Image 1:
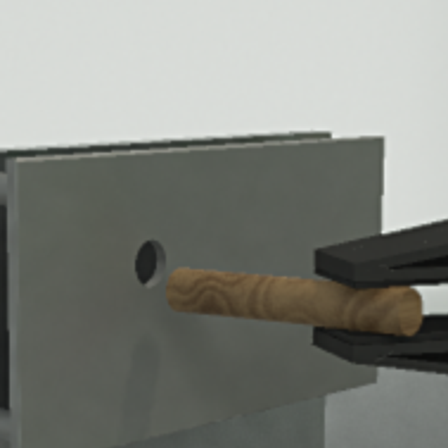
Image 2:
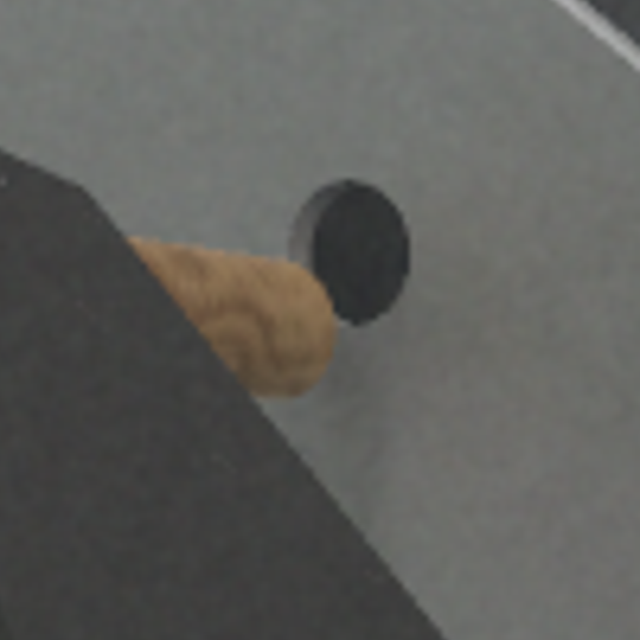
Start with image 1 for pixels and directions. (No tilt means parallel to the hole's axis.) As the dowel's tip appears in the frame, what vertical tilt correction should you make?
Tip tilted up
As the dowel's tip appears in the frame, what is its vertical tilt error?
Tip tilted down
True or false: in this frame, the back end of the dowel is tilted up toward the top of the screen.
True
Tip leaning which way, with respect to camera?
Toward the camera.
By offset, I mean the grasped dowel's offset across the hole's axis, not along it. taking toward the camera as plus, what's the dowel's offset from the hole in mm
-2.7 mm
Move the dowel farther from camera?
No
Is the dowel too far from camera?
Yes
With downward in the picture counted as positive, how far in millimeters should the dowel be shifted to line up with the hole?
-3.8 mm
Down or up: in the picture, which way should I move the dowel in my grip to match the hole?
up
